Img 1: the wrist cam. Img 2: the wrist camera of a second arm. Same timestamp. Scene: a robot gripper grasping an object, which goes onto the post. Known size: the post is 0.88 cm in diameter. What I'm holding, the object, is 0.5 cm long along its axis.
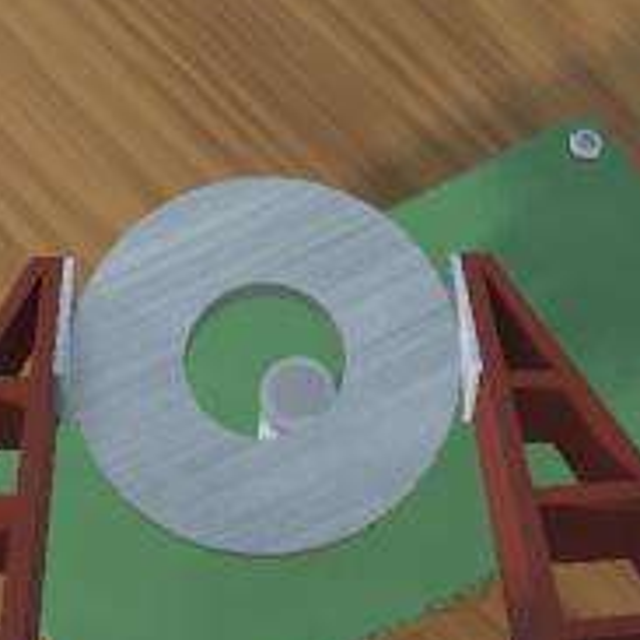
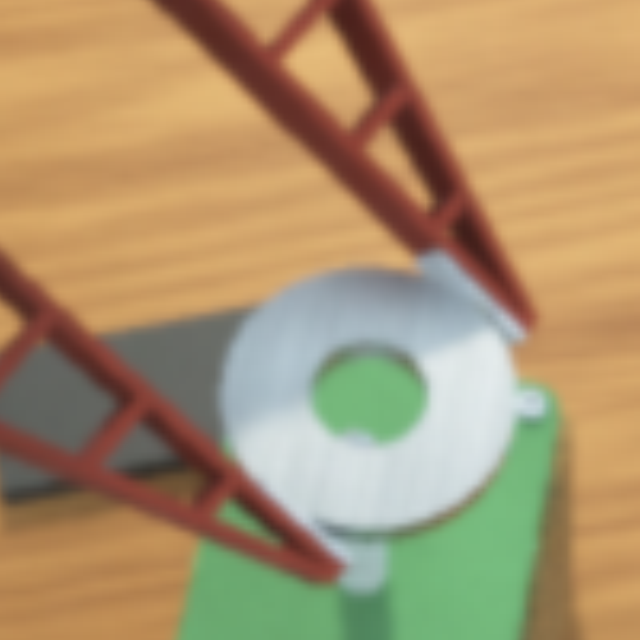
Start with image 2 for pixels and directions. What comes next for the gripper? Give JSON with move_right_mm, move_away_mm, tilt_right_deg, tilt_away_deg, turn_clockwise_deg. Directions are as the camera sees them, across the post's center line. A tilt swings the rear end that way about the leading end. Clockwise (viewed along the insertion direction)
{"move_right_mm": -2.7, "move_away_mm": -2.9, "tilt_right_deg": 0, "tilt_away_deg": -1, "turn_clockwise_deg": 0}
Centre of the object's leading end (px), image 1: (264, 371)
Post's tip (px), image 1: (298, 390)
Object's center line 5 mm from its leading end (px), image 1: (264, 360)
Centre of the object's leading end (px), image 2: (370, 411)
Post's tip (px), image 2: (354, 455)
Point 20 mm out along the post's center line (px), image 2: (350, 393)
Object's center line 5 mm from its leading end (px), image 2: (369, 394)
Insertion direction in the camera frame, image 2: [-0.07, 0.31, 0.95]
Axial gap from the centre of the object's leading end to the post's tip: 8.8 mm
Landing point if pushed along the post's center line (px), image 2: (371, 437)
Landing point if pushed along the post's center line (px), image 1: (264, 388)
